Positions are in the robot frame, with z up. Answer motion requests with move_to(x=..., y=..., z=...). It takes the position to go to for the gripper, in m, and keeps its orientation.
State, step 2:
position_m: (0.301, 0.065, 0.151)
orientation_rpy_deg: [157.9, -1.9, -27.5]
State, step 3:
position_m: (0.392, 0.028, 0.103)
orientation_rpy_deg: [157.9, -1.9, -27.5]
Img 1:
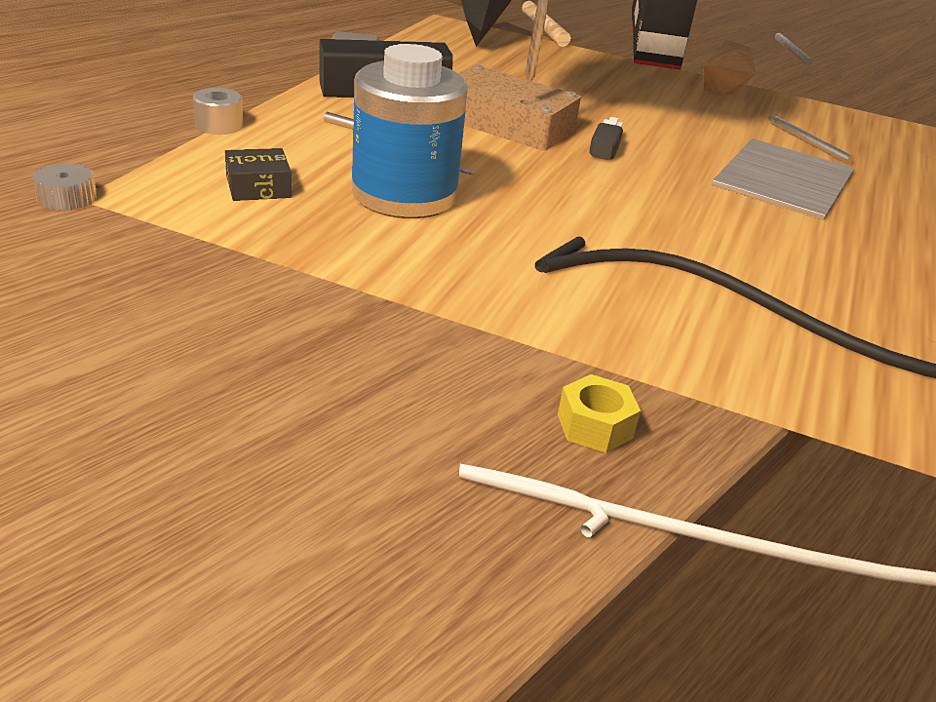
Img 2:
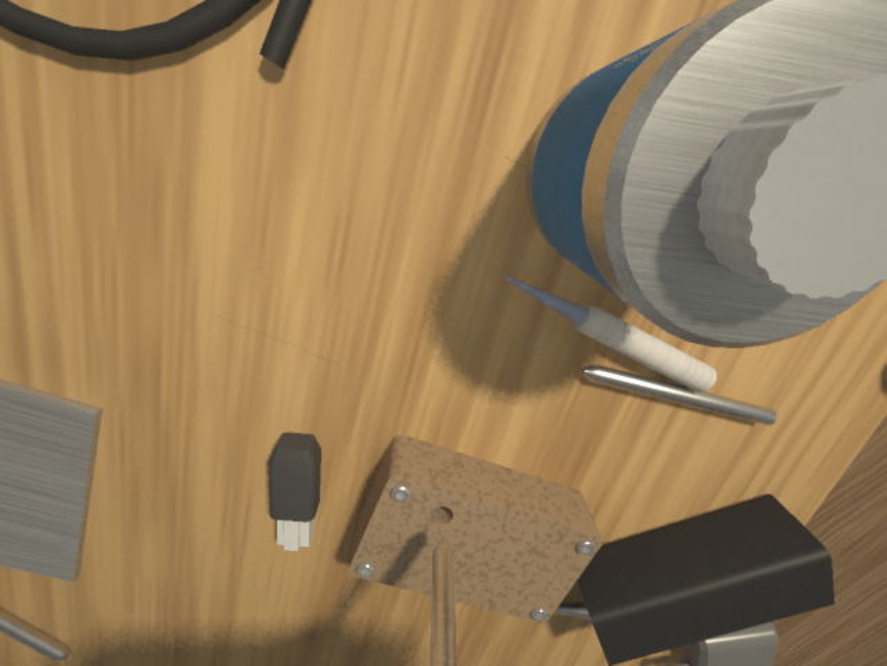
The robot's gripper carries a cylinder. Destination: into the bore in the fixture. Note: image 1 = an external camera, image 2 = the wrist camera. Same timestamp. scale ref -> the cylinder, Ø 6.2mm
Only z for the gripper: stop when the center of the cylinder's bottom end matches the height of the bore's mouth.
move_to(x=0.392, y=0.028, z=0.089)

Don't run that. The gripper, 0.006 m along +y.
move_to(x=0.392, y=0.034, z=0.103)

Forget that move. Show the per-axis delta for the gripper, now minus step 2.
(0.091, -0.037, -0.048)
